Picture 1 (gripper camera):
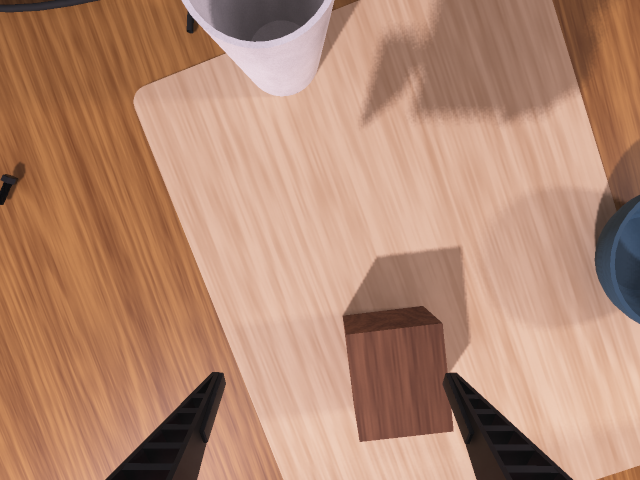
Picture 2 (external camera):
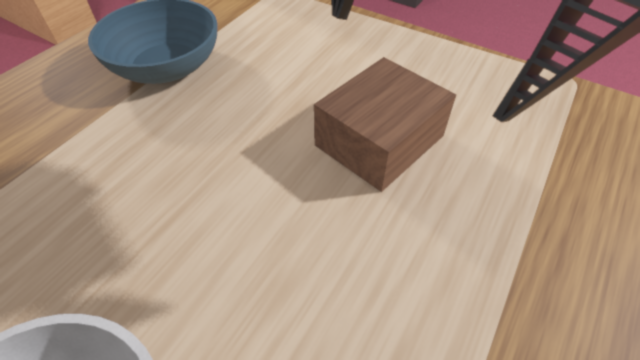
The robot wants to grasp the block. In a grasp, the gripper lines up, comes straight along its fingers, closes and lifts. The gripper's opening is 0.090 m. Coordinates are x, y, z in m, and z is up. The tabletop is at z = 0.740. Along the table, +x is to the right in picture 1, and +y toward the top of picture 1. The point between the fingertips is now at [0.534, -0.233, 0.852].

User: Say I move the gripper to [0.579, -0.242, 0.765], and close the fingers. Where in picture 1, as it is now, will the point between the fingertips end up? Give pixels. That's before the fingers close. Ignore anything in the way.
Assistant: [393, 325]

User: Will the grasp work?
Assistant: Yes.
